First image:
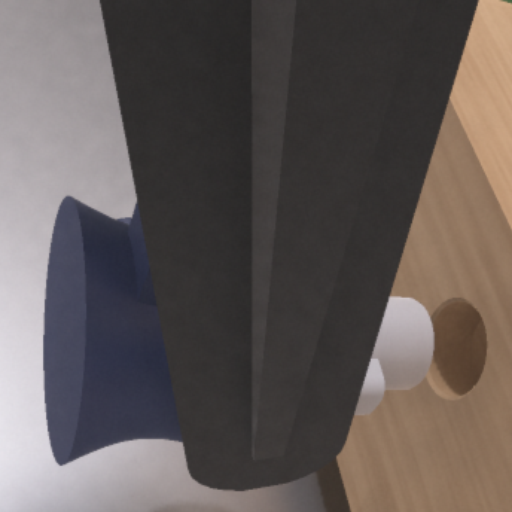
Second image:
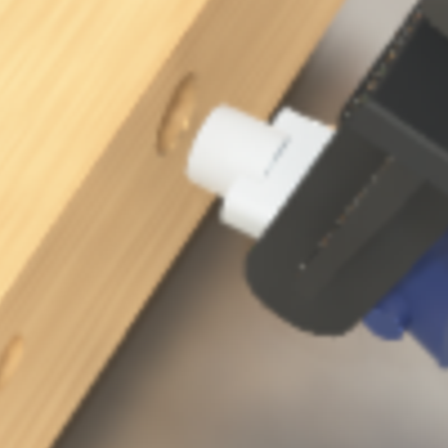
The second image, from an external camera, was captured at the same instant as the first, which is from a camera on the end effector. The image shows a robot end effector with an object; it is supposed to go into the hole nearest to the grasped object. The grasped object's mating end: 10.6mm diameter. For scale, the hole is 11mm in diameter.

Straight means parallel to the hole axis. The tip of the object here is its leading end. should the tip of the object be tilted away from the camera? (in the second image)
yes
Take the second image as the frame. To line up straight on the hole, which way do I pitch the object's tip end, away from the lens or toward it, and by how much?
Away from the lens, 2°
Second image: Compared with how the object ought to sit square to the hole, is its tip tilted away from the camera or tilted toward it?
Toward it
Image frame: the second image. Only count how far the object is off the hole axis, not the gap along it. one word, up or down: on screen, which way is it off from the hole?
down
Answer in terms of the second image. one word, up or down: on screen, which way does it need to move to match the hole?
up
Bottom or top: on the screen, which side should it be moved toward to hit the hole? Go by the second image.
top
